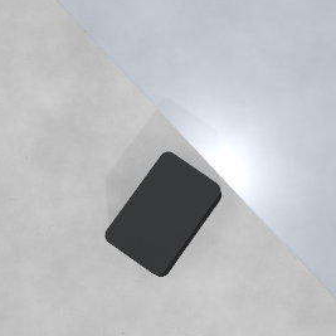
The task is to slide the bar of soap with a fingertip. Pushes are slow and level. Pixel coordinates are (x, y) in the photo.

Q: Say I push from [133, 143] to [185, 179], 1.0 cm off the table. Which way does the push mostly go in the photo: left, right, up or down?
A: right

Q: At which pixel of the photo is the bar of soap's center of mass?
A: [164, 214]

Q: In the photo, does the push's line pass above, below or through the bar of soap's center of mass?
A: Above it

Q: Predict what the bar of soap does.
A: It slides, and turns clockwise by about 40° (seen from above).
